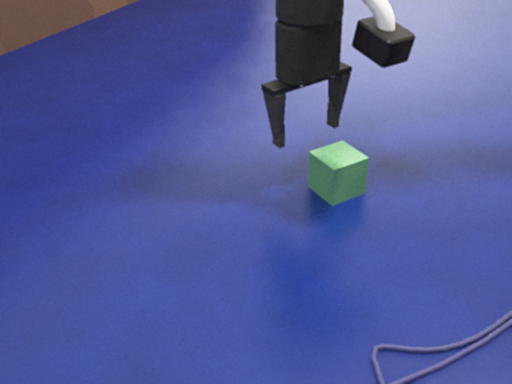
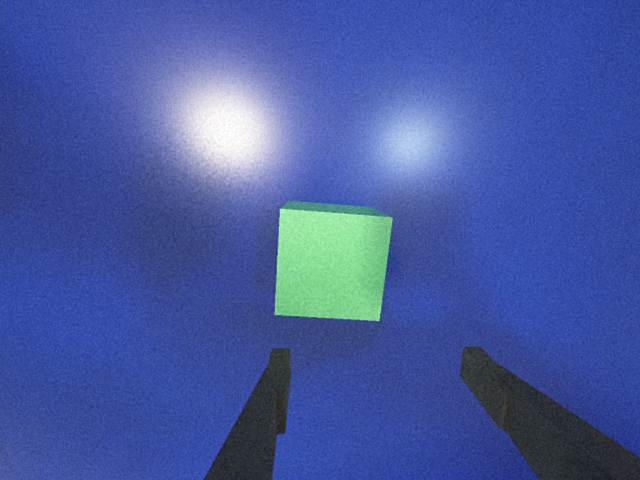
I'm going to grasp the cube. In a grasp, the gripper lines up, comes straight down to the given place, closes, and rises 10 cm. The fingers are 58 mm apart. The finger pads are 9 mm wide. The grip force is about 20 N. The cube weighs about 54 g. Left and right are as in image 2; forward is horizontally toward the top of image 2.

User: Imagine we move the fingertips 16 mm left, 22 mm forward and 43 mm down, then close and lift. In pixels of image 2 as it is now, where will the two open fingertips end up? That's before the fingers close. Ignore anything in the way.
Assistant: (260, 263) and (384, 263)

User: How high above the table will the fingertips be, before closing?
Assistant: 8 mm

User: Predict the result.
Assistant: It's held firmly, and lifts cleanly.
